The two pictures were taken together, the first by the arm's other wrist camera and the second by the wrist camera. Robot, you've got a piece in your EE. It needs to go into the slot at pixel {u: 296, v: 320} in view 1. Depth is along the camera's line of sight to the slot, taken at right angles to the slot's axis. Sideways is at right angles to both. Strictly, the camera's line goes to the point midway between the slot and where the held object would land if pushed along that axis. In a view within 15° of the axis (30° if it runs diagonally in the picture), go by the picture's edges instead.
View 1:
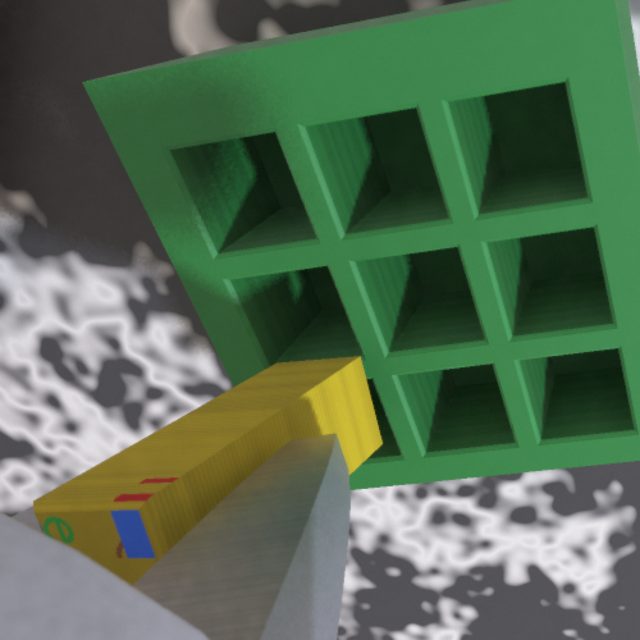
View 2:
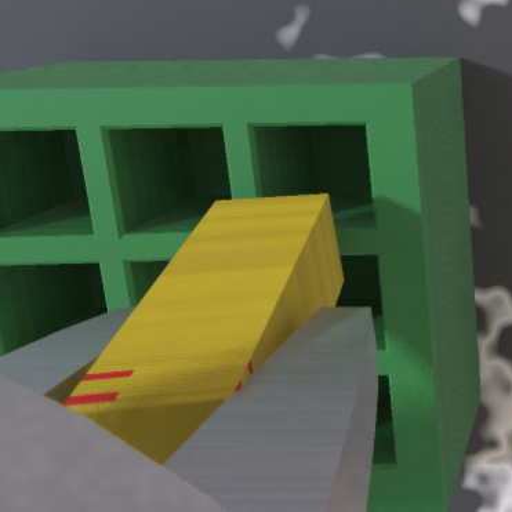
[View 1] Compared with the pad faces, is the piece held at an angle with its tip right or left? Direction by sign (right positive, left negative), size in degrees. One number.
10

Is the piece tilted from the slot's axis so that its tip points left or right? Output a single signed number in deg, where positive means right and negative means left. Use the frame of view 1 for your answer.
13

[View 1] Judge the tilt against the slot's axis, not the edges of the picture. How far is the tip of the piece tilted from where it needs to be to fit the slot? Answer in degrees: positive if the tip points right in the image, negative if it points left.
+13°

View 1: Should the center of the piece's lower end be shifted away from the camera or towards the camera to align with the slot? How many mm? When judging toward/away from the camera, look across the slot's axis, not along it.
Towards, 5.4 mm

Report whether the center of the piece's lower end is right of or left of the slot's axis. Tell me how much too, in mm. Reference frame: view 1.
Right, 12.2 mm

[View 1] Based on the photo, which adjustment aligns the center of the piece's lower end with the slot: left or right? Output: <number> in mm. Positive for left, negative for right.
12.2

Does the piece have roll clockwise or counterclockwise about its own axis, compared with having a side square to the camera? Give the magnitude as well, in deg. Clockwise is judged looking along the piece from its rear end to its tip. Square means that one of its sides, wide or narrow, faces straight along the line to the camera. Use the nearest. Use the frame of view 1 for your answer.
Clockwise, 28°

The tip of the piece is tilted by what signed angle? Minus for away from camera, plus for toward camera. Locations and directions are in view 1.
-2°

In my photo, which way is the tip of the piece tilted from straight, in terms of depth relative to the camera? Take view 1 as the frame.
Away from the camera
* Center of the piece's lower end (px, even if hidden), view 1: (332, 401)
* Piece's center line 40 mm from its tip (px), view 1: (117, 559)
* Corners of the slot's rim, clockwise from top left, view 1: (227, 281), (325, 267), (361, 357), (268, 369)
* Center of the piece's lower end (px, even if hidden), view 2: (284, 239)
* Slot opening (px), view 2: (327, 306)
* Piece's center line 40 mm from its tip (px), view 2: (173, 448)
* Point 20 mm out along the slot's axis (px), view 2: (272, 371)
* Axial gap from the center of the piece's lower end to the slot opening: 4.5 mm
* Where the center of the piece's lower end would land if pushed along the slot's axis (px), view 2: (296, 229)
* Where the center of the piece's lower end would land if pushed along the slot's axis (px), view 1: (344, 385)

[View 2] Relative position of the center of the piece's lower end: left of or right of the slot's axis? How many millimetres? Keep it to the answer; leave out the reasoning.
Left, 3.5 mm

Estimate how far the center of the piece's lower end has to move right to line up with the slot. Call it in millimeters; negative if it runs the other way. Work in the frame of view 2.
3.5
